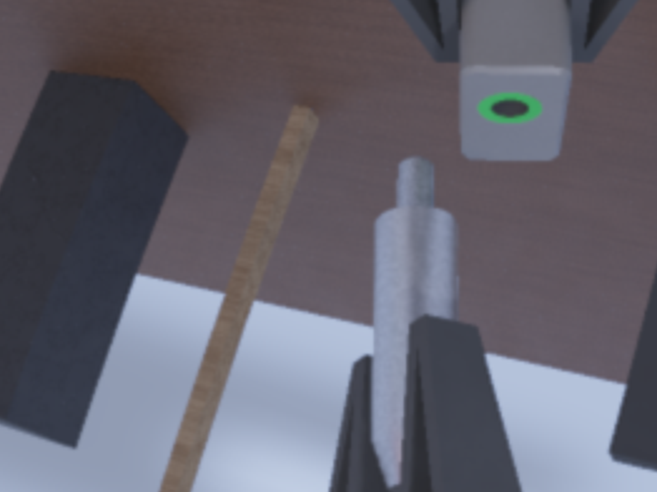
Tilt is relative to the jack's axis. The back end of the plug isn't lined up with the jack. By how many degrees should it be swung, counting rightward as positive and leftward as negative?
-2°

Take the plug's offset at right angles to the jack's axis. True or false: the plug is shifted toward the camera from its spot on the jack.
False

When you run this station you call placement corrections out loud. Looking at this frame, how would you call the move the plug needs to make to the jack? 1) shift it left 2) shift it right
2

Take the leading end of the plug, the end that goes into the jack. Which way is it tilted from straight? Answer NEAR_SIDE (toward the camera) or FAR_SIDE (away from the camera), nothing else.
FAR_SIDE

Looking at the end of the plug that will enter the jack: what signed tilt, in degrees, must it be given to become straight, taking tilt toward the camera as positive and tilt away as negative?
6°

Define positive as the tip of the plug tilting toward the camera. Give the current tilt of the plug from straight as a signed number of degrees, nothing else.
-6
